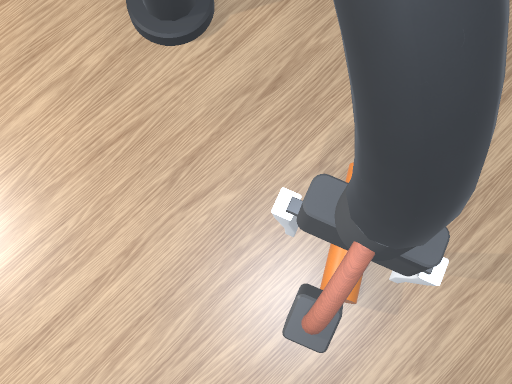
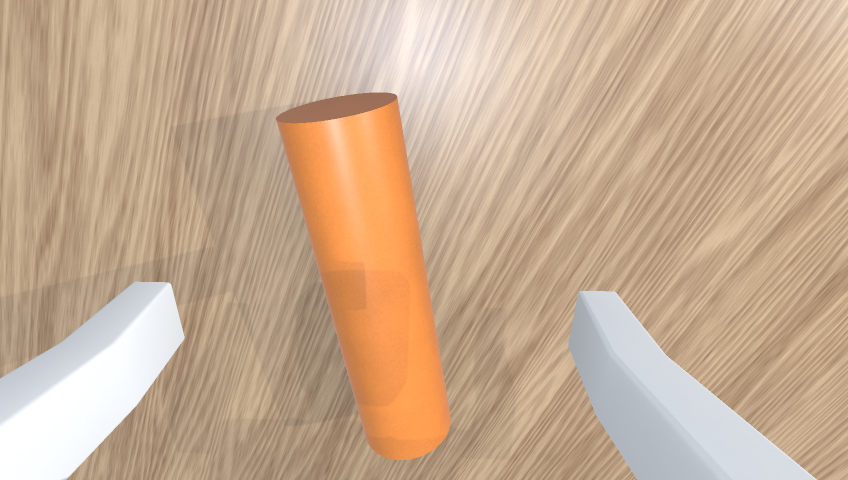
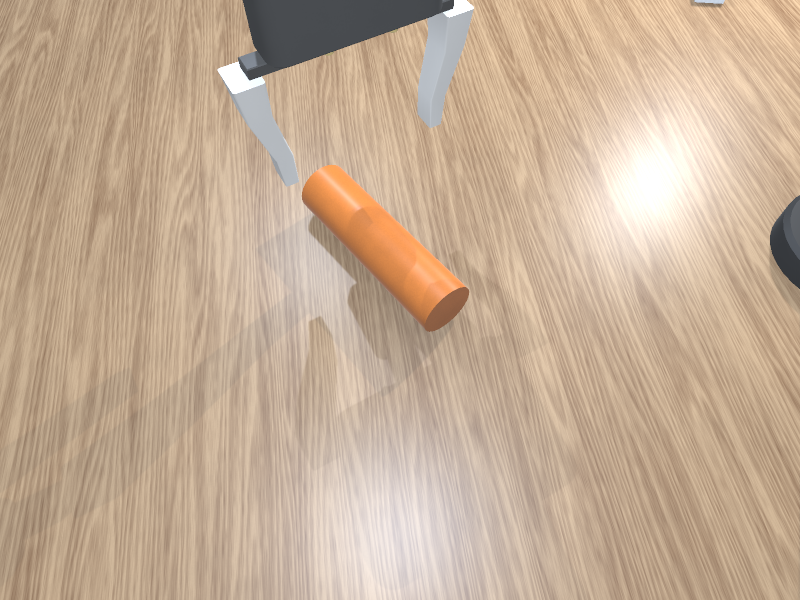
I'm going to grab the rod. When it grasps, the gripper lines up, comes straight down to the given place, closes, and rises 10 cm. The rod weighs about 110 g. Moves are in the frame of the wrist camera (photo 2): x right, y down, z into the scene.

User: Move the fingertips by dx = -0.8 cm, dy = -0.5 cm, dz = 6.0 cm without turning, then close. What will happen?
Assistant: It's held firmly, and lifts cleanly.

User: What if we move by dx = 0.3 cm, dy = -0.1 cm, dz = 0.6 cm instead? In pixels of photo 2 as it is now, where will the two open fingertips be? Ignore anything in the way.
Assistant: (203, 306) and (577, 313)
